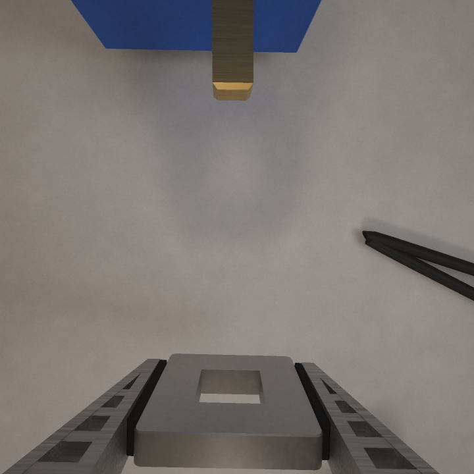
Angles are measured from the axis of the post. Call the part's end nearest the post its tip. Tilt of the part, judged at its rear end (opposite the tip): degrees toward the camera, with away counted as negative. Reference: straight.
3°

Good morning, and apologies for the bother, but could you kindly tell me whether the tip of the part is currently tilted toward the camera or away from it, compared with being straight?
Away

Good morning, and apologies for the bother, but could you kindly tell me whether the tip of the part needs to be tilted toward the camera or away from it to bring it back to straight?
Toward

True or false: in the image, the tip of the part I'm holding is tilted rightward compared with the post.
True

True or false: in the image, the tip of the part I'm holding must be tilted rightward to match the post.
False

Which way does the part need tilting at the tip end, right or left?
Left

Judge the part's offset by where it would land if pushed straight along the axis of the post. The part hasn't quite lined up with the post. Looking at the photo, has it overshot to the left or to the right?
It has overshot to the left.

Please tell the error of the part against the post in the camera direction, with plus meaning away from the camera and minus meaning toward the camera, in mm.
-1.8 mm

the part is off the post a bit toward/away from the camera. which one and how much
toward, 1.8 mm

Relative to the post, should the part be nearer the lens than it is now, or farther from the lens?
Farther
